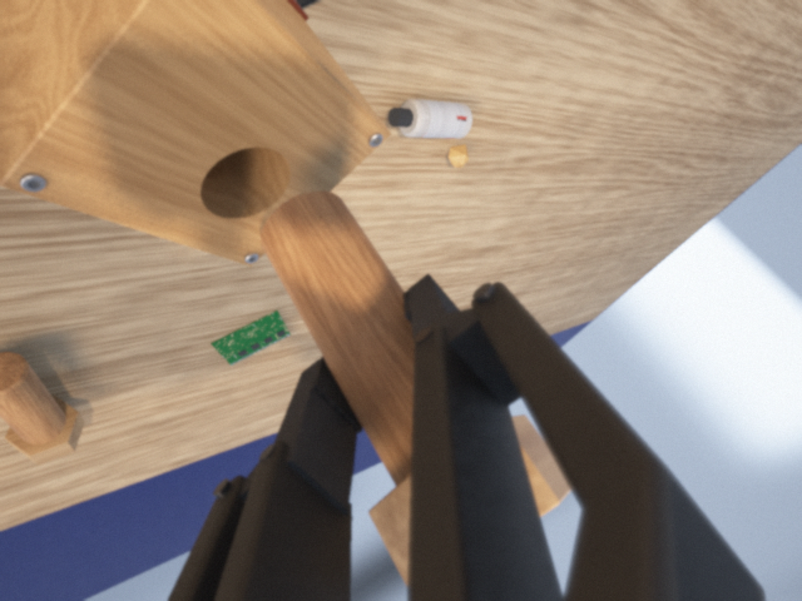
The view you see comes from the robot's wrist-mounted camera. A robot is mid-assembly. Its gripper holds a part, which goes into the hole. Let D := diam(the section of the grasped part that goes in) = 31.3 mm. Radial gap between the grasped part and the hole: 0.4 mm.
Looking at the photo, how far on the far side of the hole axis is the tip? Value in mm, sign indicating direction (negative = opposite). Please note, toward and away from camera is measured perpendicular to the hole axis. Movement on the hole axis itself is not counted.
4.7
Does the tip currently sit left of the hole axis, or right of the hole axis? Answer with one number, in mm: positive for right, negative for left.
9.7
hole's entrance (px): [247, 185]
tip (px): [301, 222]
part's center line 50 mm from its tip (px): [374, 340]
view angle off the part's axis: 54°
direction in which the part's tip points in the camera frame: [-0.50, -0.77, 0.39]
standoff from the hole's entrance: 21.0 mm
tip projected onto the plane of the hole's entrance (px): [276, 180]
